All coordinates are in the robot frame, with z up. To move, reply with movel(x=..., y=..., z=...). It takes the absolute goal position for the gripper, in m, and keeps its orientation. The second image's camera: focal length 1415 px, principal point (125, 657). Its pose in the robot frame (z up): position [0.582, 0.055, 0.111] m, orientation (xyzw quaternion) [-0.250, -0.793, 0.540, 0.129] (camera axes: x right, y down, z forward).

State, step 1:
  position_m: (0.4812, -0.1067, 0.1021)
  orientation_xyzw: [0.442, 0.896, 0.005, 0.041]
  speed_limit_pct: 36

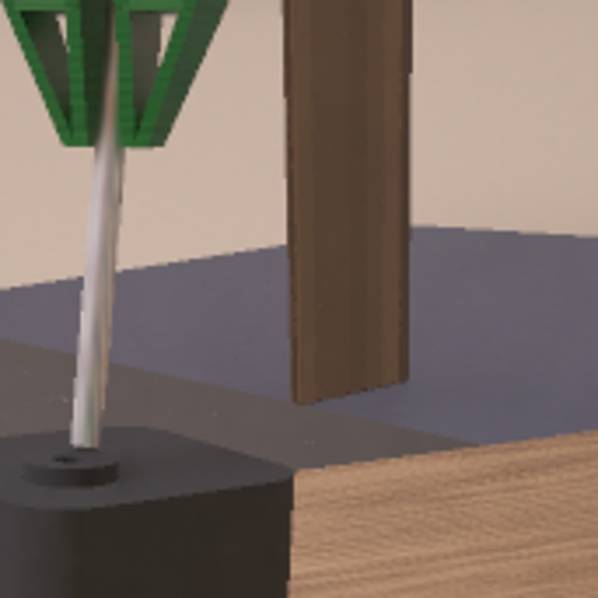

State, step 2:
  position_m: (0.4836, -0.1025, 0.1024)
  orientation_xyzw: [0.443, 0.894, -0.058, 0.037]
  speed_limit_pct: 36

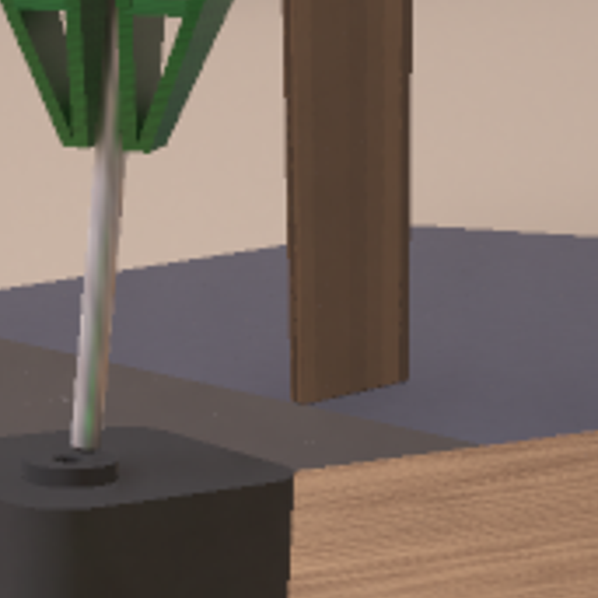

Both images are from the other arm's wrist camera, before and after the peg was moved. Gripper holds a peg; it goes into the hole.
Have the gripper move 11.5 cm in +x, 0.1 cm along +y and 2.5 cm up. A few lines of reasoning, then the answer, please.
Now at (0.4836, -0.1025, 0.1024)
Move by (0.1150, 0.0010, 0.0250)
x: 0.4836 + 0.1150 = 0.5986
y: -0.1025 + 0.0010 = -0.1015
z: 0.1024 + 0.0250 = 0.1274
Answer: movel(x=0.5986, y=-0.1015, z=0.1274)

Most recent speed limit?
36%

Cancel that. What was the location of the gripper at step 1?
(0.4812, -0.1067, 0.1021)
